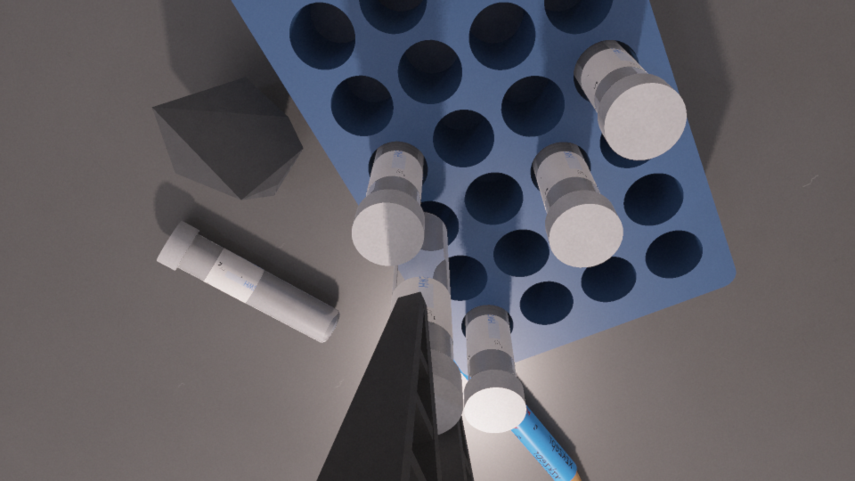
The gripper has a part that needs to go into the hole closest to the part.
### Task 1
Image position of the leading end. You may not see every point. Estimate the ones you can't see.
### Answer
(422, 232)

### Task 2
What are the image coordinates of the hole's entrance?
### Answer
(430, 226)

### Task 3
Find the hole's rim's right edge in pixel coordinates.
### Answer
(458, 227)

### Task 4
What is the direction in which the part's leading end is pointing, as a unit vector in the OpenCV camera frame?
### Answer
[0.00, -0.50, 0.87]

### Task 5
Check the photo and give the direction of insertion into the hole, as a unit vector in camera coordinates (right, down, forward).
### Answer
[0.02, -0.50, 0.87]

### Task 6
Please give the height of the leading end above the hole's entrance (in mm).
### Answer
9.9

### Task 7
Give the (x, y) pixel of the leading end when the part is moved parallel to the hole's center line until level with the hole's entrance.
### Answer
(423, 217)

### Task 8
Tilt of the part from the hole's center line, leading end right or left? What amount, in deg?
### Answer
1° left

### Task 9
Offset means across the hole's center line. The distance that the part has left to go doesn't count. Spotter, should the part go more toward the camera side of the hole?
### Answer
No

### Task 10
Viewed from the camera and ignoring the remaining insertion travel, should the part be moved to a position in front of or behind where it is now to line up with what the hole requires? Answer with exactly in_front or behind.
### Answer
behind

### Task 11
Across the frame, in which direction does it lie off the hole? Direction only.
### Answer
left

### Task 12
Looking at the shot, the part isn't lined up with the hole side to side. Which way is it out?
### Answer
Left

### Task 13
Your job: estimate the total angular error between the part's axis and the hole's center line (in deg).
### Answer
1
